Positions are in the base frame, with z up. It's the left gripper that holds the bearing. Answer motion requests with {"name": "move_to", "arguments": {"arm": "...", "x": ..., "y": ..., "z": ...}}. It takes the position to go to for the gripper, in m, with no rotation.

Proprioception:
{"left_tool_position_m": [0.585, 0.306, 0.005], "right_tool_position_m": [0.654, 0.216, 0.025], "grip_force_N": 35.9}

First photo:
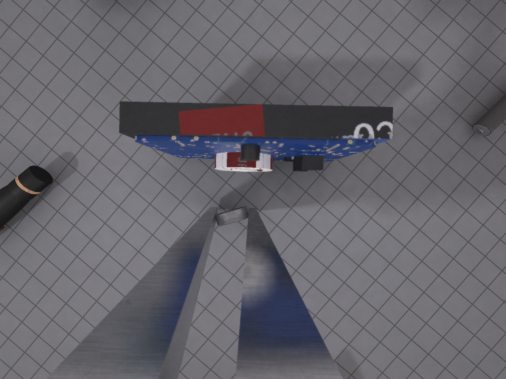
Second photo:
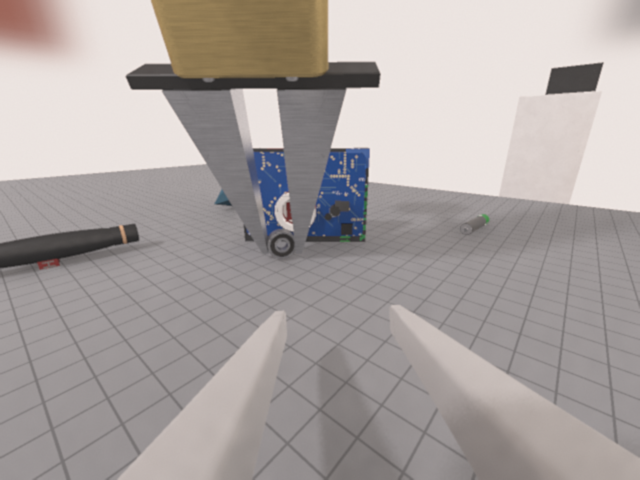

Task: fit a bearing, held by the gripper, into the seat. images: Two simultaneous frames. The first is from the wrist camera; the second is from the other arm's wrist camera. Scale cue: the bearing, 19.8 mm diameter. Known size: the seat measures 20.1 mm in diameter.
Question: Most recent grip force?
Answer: 35.9 N
